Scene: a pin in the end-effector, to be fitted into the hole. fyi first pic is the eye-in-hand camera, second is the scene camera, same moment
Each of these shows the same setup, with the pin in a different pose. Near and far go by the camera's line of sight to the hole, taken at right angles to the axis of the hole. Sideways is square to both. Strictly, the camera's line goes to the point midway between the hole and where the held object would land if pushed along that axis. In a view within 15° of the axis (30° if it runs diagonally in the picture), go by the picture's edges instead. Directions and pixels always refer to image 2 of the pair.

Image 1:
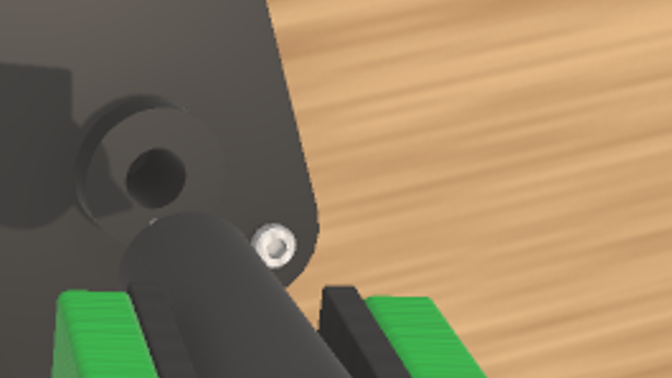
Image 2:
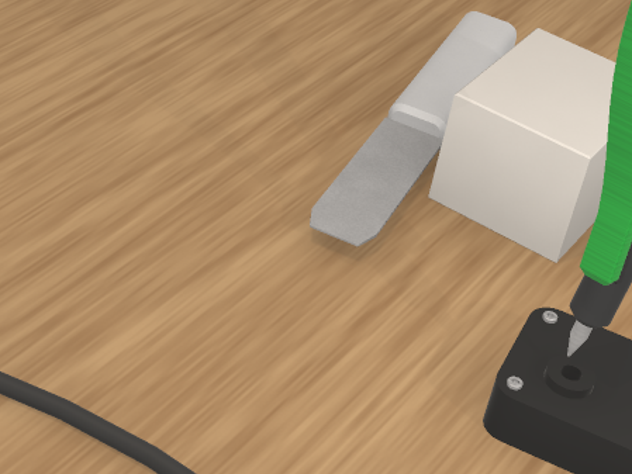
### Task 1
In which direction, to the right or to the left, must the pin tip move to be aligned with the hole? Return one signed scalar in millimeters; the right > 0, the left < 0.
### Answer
2
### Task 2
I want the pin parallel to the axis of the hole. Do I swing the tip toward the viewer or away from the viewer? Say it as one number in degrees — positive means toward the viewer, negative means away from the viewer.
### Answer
-9
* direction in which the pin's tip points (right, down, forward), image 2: [-0.31, 0.83, 0.46]

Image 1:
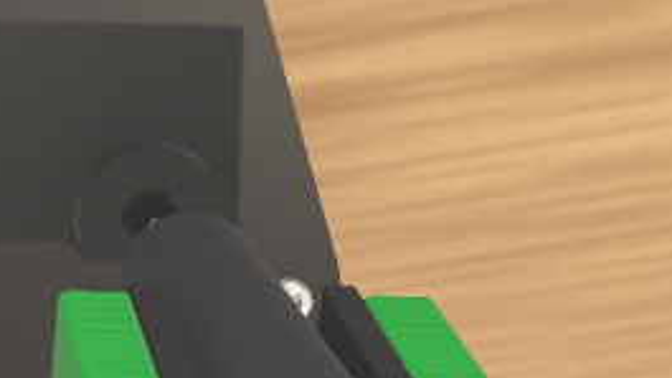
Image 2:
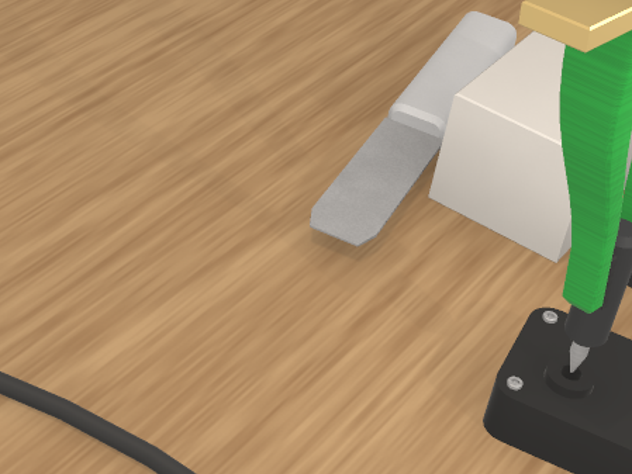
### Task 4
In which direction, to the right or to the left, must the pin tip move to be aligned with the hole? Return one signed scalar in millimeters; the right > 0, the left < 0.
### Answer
0
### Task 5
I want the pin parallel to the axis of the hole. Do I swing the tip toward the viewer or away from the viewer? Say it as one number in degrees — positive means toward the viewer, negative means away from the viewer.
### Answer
0
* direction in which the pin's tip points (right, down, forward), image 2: [-0.15, 0.81, 0.57]

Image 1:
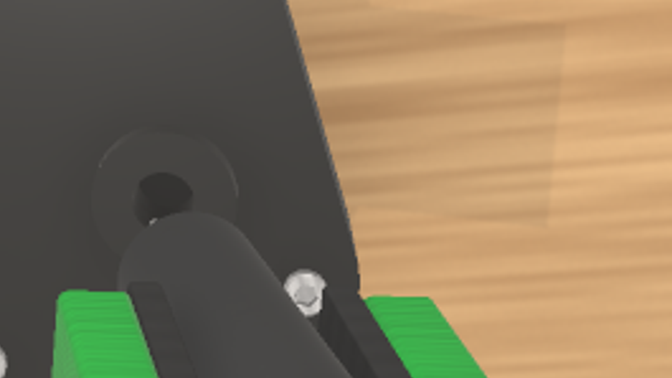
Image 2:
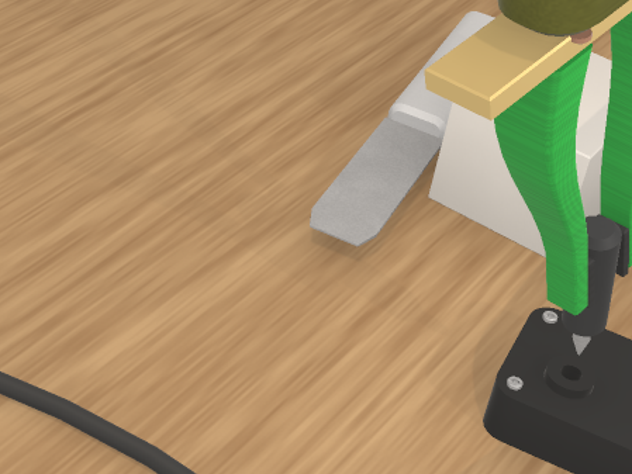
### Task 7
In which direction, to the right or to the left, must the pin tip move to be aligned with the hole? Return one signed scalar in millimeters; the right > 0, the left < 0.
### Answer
0
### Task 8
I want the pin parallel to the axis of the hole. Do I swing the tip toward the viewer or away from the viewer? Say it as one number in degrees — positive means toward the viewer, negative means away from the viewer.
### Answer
13
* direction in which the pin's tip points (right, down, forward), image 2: [0.04, 0.71, 0.70]

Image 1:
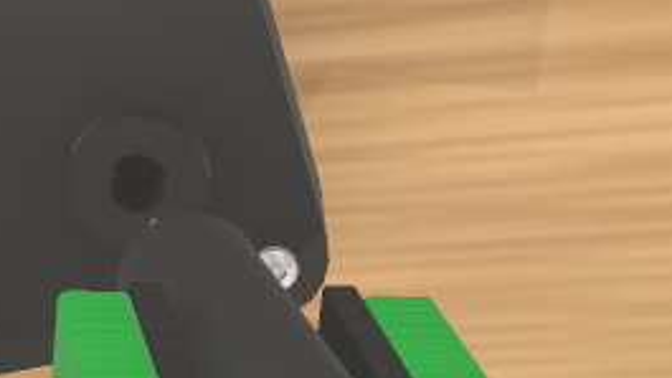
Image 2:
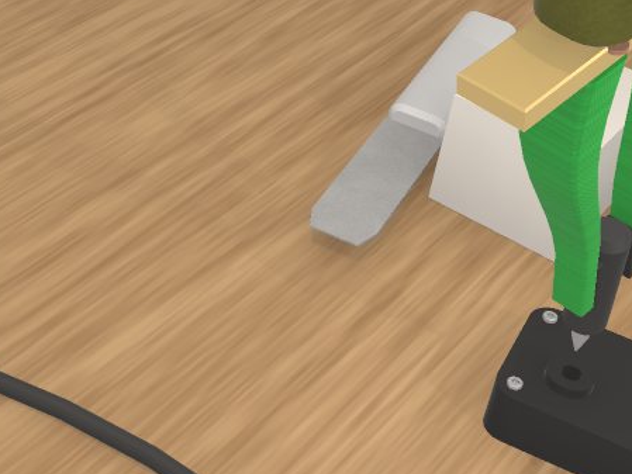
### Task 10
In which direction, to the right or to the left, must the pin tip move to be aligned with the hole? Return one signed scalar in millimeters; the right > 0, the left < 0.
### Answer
1
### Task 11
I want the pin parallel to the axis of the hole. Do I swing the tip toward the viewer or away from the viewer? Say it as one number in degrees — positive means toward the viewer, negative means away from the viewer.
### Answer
14
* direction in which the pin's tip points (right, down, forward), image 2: [-0.02, 0.67, 0.74]
